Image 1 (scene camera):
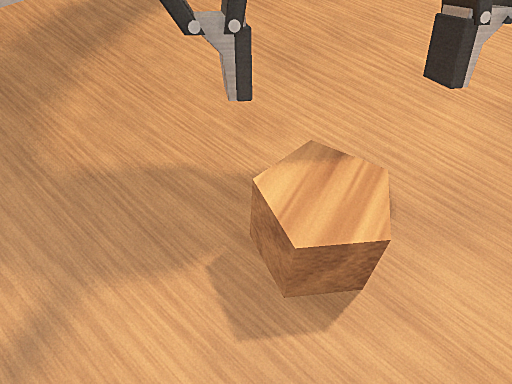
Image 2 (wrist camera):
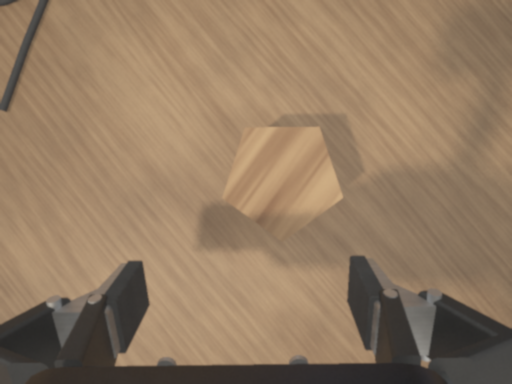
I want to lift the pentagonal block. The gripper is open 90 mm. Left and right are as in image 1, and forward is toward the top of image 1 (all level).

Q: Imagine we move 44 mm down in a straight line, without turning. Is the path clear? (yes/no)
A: yes
